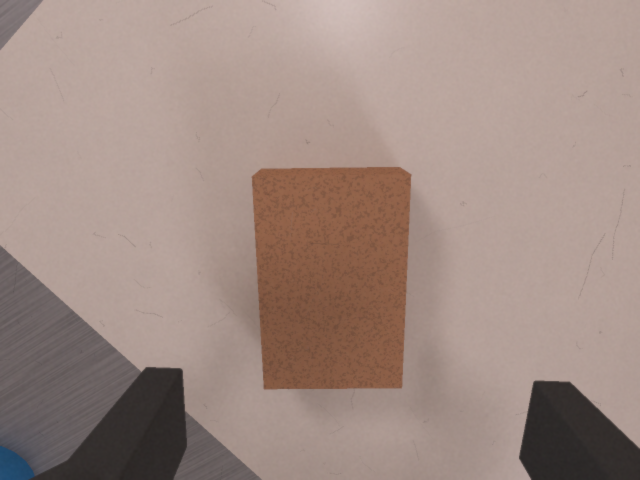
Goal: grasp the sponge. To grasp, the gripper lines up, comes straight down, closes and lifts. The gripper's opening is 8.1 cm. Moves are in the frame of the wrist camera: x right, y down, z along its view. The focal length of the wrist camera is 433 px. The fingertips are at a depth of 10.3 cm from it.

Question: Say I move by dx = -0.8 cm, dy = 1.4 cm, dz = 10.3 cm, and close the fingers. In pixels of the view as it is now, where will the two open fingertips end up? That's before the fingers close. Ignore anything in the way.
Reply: (236, 355) and (406, 361)

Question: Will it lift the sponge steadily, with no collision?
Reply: Yes
